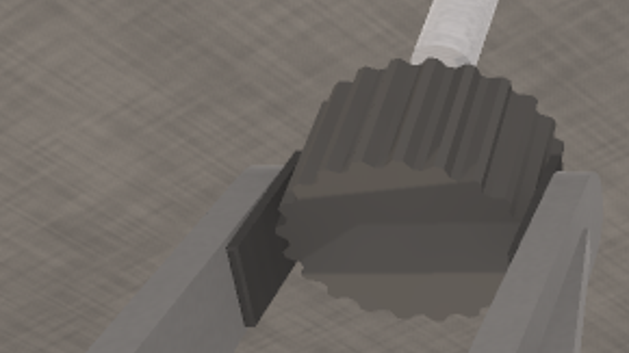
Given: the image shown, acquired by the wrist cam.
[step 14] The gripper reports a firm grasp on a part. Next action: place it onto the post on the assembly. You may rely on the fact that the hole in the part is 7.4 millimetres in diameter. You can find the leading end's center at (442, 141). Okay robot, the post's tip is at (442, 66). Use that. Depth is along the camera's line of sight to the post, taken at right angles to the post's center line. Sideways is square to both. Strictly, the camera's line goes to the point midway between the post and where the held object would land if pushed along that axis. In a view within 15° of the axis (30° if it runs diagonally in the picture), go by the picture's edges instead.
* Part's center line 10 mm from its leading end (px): (419, 215)
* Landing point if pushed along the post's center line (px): (471, 60)
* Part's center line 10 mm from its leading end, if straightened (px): (416, 217)
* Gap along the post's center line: 12 mm
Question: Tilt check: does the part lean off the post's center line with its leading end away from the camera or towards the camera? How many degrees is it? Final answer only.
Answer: 3 degrees away
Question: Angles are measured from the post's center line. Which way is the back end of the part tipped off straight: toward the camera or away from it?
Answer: The back end is tipped toward the camera.
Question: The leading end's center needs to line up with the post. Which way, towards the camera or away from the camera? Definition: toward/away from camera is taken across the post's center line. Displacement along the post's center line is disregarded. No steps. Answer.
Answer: Away
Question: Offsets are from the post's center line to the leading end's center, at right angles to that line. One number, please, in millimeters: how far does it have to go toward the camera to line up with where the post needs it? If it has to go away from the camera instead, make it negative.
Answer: -2 mm
